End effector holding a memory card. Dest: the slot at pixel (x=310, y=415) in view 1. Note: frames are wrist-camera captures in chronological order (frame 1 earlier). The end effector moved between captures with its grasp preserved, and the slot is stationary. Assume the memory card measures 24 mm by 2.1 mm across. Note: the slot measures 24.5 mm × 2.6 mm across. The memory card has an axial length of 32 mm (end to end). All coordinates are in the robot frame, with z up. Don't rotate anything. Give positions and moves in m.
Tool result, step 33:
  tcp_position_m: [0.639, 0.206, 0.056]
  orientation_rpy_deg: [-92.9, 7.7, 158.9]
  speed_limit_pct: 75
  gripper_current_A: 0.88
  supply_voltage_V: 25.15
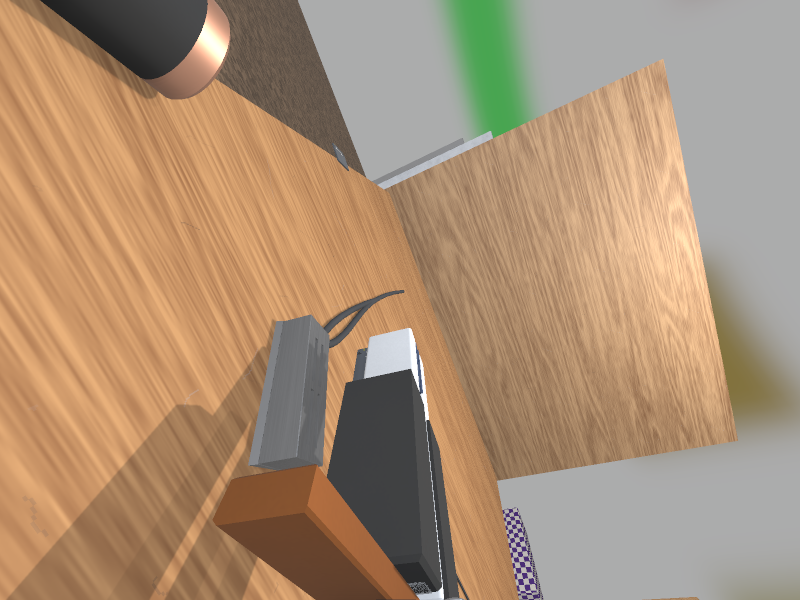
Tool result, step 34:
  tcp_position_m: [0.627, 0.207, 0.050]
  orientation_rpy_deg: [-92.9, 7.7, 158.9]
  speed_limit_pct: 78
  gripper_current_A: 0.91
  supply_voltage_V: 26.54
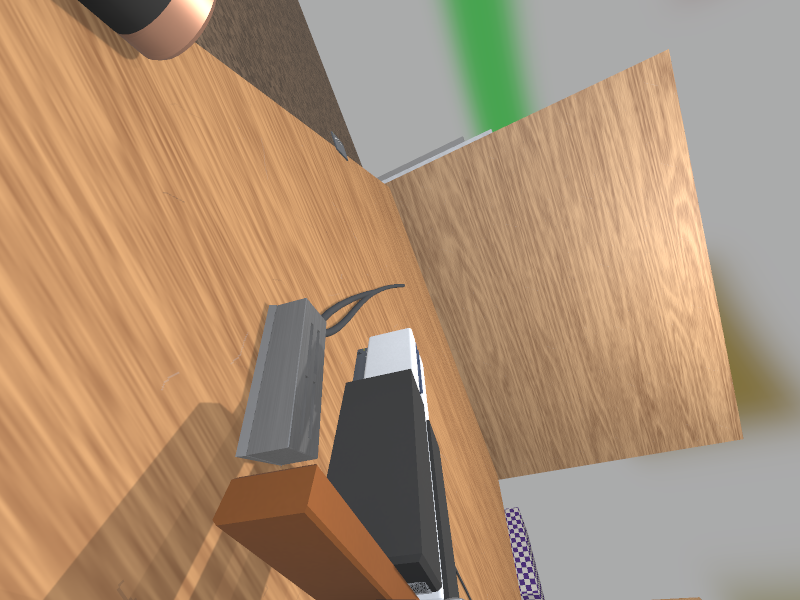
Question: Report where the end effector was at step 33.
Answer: [0.639, 0.206, 0.056]
